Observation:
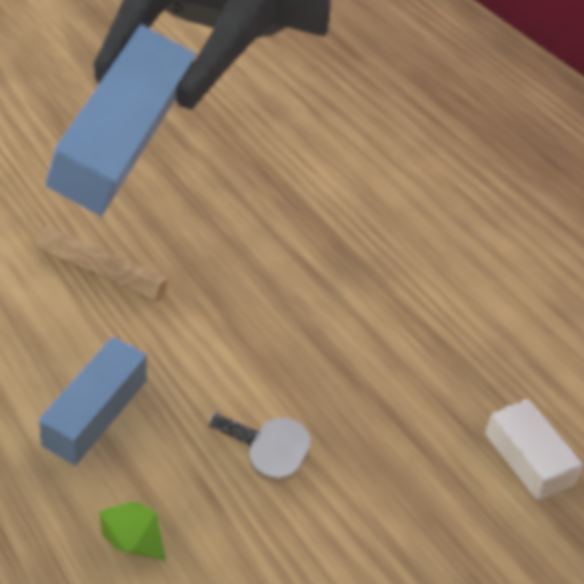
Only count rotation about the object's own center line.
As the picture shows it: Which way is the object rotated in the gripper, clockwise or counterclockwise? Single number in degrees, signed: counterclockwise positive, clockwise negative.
-17.5
